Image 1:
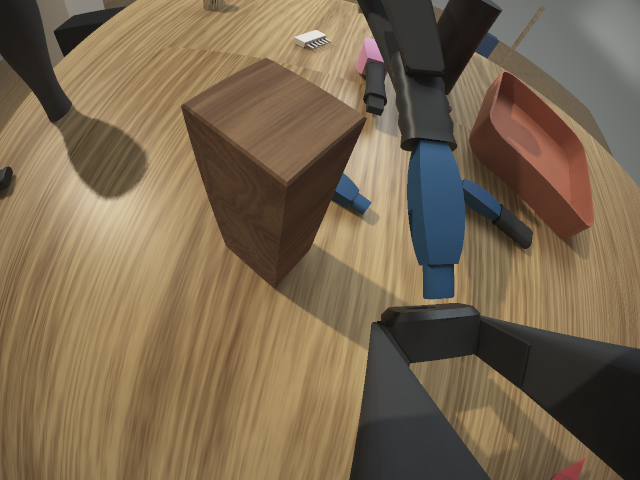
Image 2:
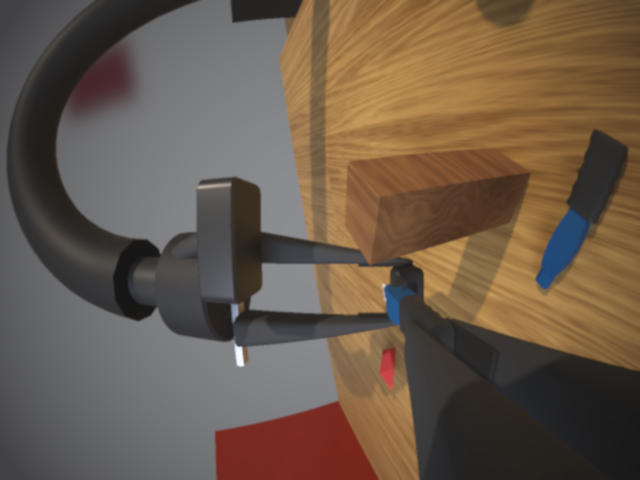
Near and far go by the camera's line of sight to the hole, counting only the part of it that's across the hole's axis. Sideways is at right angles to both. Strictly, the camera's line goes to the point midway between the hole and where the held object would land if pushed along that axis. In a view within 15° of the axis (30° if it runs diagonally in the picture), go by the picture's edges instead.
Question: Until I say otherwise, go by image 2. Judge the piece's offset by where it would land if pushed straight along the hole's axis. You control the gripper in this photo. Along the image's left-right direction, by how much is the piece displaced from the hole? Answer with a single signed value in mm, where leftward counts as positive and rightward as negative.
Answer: +16.3 mm
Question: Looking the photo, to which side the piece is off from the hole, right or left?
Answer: Left
